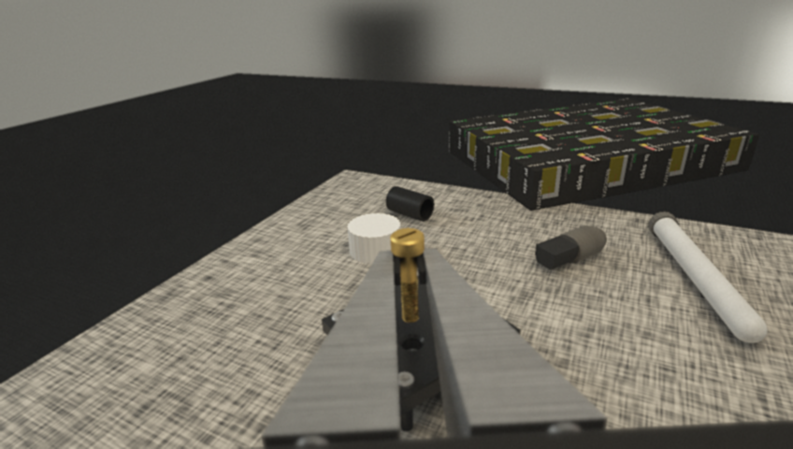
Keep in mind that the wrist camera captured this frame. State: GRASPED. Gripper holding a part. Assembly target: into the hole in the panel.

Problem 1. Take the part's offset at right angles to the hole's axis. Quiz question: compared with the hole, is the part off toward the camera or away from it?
Away from it
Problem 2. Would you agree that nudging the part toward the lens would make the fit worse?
No
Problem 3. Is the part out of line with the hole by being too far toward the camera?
No
